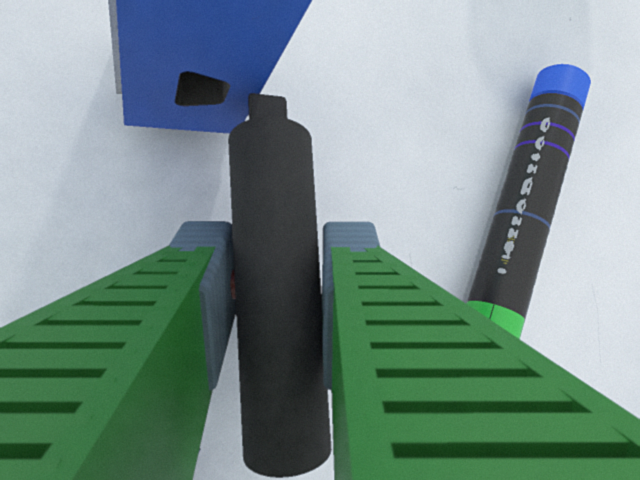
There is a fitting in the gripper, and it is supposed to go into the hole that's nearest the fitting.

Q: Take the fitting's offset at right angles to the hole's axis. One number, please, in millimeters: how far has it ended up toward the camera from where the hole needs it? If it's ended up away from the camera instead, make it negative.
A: -4.8 mm
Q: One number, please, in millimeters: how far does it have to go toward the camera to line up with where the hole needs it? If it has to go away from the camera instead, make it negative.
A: +4.8 mm
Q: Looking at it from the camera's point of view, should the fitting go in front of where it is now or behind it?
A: front
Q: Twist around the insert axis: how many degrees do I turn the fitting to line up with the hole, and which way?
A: 16.6°, clockwise
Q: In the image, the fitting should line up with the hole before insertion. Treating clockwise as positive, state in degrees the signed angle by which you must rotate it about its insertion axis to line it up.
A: +16.6°
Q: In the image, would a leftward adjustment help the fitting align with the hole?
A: Yes
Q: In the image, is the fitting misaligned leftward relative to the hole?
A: No
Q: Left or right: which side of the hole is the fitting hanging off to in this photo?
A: right
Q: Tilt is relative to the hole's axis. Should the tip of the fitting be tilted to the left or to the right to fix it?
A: The tip should be tilted to the right.
